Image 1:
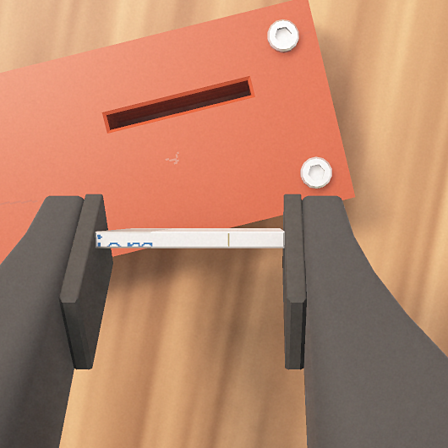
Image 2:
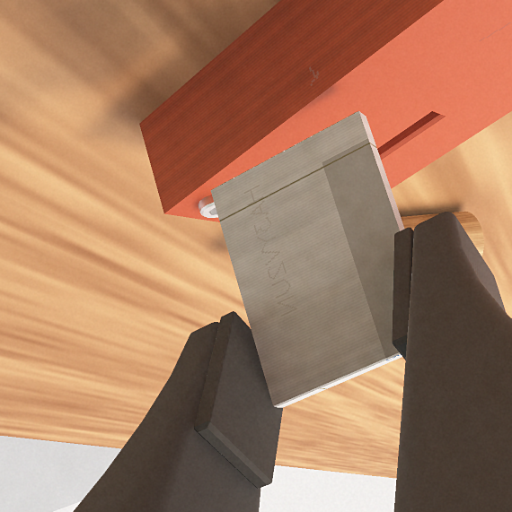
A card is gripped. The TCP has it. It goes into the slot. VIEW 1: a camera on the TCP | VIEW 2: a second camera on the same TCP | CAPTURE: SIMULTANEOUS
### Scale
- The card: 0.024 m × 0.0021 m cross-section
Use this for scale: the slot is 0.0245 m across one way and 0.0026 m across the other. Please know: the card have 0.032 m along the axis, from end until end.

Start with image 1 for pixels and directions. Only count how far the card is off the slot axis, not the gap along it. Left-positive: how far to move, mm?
5 mm
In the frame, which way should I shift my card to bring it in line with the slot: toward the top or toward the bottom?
top
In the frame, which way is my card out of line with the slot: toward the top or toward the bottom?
bottom
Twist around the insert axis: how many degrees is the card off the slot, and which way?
14°, clockwise
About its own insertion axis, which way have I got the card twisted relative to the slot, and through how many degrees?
Clockwise, through 14 degrees.
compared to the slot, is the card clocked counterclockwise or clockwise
clockwise
